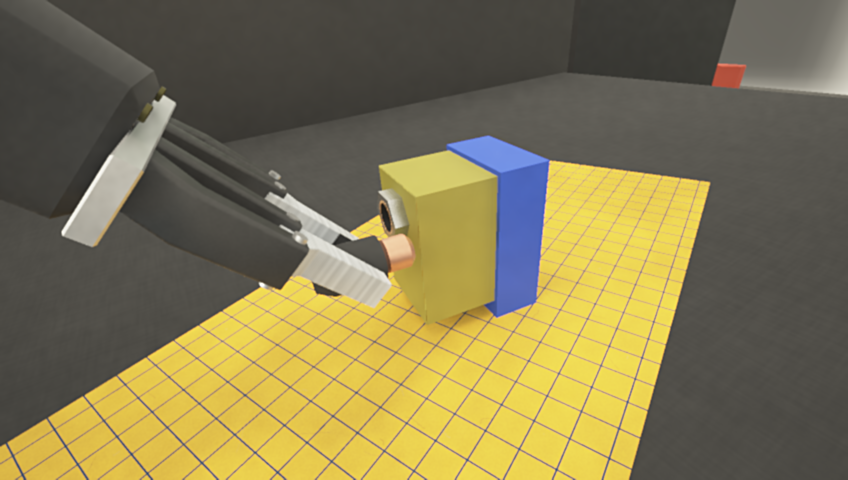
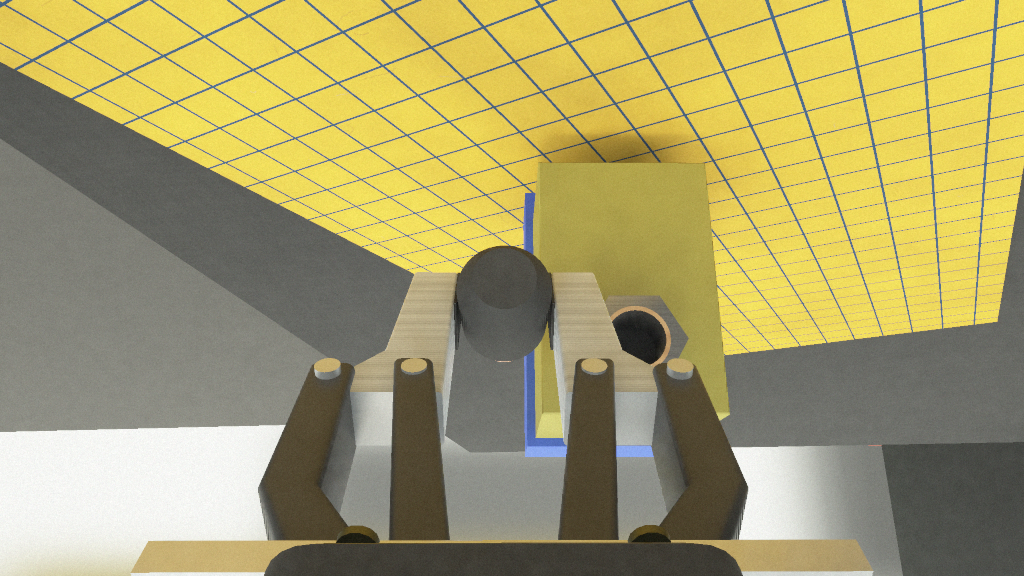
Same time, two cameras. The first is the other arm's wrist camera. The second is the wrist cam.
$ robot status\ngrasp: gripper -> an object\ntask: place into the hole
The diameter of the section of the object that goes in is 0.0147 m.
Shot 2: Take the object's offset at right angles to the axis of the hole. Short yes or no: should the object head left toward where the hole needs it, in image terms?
No
